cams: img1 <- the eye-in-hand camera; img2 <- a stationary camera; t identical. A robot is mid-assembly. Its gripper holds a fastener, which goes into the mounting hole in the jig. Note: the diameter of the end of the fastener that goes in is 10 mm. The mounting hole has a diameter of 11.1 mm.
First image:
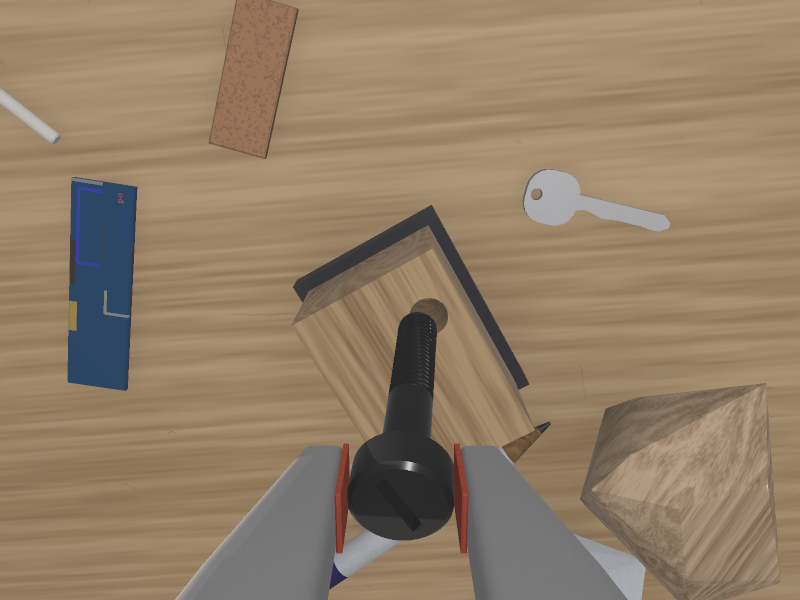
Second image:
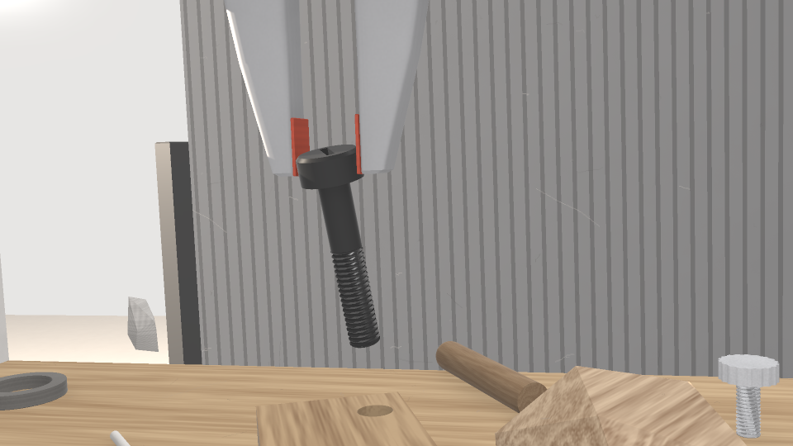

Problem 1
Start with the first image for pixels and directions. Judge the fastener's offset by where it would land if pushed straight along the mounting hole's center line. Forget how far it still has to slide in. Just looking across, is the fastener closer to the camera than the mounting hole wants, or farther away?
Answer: closer

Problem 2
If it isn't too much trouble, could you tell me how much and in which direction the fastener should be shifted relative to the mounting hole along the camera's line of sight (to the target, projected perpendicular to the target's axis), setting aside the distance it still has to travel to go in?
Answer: 3.9 mm away from the camera

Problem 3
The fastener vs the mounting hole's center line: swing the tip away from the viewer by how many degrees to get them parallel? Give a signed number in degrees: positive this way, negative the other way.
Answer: 12

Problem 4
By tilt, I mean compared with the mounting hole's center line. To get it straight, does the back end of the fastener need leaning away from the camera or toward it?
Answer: Toward the camera

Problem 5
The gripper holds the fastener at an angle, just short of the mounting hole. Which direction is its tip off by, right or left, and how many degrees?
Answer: Right, 5 degrees

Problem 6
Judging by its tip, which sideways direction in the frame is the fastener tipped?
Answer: Right

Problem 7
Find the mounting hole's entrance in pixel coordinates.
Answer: [428, 316]

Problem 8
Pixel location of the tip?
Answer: [417, 328]

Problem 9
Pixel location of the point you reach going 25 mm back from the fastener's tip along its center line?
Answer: [411, 385]

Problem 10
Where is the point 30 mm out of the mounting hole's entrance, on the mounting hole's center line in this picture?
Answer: [433, 353]

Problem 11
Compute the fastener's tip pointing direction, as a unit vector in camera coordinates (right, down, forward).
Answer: [0.07, -0.48, 0.88]

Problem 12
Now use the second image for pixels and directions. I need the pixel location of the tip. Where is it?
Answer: [365, 341]

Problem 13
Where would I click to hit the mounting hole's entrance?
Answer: [375, 410]

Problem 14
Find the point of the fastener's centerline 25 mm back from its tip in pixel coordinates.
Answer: [350, 266]

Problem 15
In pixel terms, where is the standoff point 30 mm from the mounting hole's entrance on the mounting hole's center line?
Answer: [370, 314]

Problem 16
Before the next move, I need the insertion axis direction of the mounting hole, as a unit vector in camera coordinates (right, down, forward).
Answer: [0.04, 1.00, 0.09]

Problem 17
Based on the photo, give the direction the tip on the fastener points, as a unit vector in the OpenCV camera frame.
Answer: [0.17, 0.95, 0.26]

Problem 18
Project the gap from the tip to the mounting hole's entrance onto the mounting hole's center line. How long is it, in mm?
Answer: 20.8 mm

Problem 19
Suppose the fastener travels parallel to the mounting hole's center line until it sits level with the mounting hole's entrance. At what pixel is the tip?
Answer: [368, 406]

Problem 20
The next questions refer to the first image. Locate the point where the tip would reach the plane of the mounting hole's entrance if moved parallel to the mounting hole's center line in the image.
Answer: [416, 304]

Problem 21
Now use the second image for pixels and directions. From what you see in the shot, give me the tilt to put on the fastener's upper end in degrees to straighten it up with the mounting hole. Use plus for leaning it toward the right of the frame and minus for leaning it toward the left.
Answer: 8°

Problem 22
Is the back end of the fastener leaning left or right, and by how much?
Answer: Left, 8°
